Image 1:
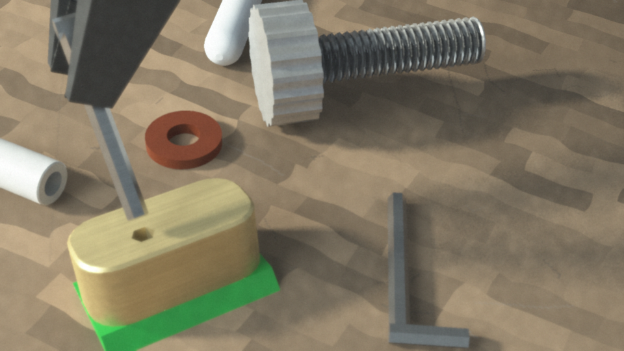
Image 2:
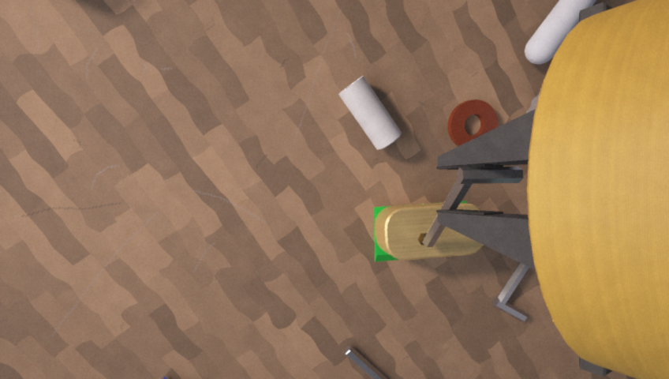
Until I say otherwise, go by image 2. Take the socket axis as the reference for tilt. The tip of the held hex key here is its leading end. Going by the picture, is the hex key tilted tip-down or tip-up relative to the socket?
tip-down

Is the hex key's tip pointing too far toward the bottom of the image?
Yes

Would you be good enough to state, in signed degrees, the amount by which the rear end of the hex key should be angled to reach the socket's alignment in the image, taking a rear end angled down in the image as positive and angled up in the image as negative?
+30°

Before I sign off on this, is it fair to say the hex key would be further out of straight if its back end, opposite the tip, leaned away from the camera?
No

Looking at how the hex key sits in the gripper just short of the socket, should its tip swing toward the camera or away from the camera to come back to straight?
Its tip should swing 16° toward the camera.

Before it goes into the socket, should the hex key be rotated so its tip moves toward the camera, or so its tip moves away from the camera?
It should be rotated so its tip moves toward the camera.

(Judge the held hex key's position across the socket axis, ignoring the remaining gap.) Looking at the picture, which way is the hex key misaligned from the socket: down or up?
Down
